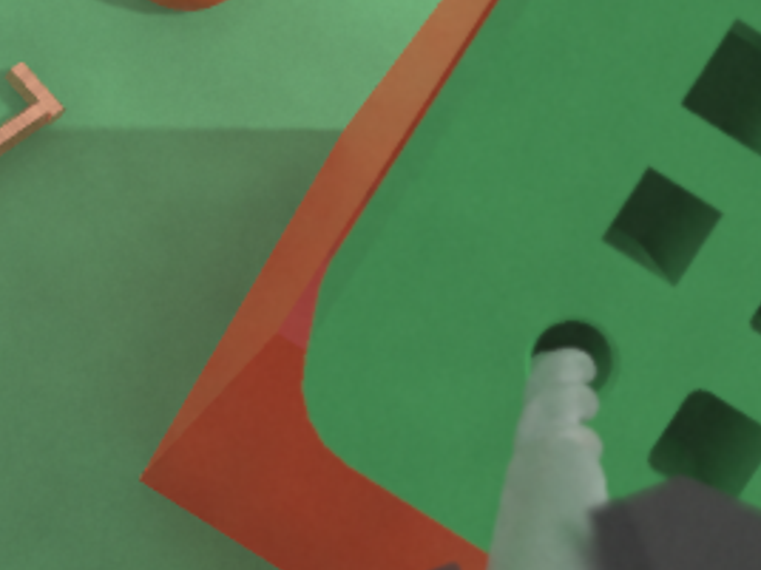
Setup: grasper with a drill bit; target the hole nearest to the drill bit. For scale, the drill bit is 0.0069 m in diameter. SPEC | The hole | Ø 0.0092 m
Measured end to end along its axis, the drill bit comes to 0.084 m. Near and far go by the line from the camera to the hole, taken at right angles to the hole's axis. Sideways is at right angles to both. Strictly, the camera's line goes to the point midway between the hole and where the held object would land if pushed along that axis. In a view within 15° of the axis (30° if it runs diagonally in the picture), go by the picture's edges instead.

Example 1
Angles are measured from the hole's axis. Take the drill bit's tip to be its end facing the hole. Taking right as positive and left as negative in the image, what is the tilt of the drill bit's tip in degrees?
4.1°
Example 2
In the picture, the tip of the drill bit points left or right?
right
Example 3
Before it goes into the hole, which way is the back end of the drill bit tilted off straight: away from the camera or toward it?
The back end is tilted 11.8° toward the camera.
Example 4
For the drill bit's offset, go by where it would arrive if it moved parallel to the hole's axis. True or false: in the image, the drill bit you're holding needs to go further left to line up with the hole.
False
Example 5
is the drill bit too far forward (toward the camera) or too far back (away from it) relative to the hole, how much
too far forward, 2.5 mm
